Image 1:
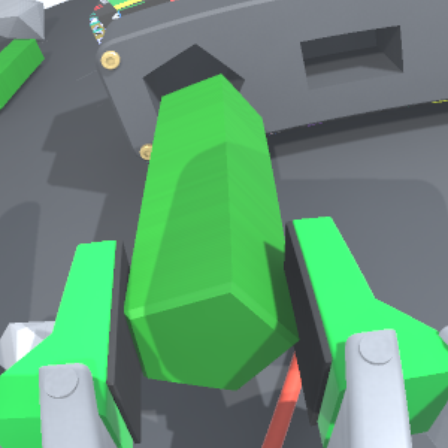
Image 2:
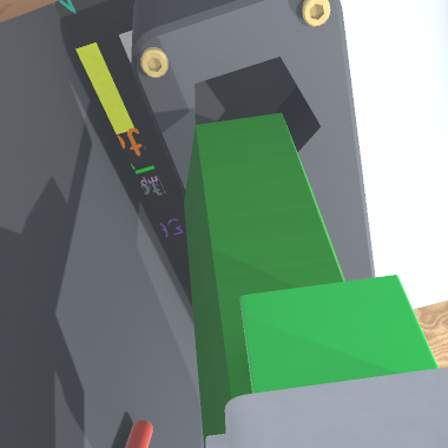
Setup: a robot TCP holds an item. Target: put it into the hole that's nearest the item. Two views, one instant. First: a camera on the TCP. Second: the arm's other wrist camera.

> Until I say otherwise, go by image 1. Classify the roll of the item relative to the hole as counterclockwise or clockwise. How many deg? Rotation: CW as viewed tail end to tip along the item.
10° clockwise

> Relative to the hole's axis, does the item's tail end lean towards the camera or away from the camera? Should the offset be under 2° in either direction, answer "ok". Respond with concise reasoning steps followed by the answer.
Tip at (208, 119)
50 mm back along its center line: (208, 228)
If it were straight, that would be at (224, 230)
The difference has a component of 3.5 px towards the camera
At about 3.65 px/mm, that's 3.5 / 3.65 = 1.0 mm
Its tail end leans asin(1.0 / 50) = 1° that way, so its tip points away from the camera
So: ok

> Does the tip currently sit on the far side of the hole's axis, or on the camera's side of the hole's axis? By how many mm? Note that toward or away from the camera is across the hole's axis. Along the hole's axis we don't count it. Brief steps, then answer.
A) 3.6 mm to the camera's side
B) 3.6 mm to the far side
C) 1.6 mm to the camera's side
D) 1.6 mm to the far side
Image 1: tip at (208, 119), hole at (193, 92)
Image 2: tip at (244, 171), hole at (252, 126)
Let g be the gap along the axis, d the offset away from image 1's camera, and s the offset to the right in image 1
s ≈ 3.5 mm
In image 1 it looks 8.2 mm out along the axis: 0.41 g + 0.91 d - 0.02 s = 8.2
In image 2 it looks 8.6 mm out along the axis: 0.48 g - 0.09 d + 0.87 s = 8.6
Solving: g = 12.2 mm, d = 3.6 mm
So: B

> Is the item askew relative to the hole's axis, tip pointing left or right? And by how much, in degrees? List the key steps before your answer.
Tip at (208, 119)
50 mm back along its center line: (208, 228)
If it were straight, that would be at (224, 230)
The difference has a component of 15.5 px left
At about 4.8 px/mm, that's 15.5 / 4.8 = 3.2 mm
Its tail end leans asin(3.2 / 50) = 4° that way, so its tip points right
So: 4° right
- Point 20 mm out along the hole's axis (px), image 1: (196, 122)
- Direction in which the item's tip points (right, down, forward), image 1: [0.05, -0.74, 0.67]
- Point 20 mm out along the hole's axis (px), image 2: (263, 175)
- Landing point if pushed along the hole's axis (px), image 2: (239, 142)
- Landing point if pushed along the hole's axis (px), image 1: (206, 101)

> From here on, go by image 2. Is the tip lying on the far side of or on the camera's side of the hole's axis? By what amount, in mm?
3.2 mm to the far side

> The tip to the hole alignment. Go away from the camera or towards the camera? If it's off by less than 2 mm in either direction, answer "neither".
Towards
